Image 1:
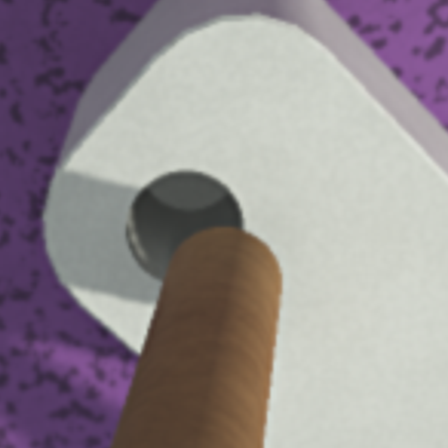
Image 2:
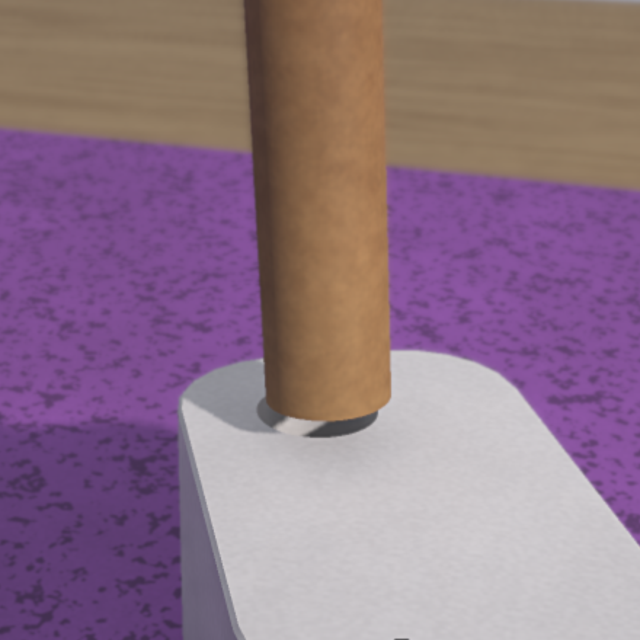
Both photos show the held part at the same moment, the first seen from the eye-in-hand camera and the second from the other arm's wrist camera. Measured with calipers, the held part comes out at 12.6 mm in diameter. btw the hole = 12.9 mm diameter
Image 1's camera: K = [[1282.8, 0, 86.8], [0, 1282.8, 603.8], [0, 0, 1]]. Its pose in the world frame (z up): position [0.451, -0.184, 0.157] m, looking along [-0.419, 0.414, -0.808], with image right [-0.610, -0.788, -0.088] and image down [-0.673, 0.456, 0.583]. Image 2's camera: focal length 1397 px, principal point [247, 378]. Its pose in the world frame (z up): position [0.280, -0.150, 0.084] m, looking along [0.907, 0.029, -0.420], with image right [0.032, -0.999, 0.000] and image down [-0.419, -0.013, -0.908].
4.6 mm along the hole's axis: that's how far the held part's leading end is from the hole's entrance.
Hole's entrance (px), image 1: [184, 229]
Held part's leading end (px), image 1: [223, 284]
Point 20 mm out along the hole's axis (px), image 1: [179, 301]
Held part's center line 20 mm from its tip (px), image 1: [206, 362]
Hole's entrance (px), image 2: [317, 409]
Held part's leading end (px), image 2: [328, 396]
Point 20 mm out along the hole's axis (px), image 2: [321, 229]
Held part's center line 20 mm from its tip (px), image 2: [320, 201]
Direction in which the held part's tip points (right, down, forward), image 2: [0.06, 0.93, 0.37]
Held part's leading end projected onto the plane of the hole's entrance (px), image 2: [327, 436]
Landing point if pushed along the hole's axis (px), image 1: [223, 268]

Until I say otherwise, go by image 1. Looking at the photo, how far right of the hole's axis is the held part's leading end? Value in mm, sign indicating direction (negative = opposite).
+4.4

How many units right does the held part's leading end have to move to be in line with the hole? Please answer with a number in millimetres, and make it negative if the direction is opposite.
-4.4

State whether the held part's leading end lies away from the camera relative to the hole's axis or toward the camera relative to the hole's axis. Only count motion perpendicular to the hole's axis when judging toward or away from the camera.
Away

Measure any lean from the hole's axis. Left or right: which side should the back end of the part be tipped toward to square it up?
Right
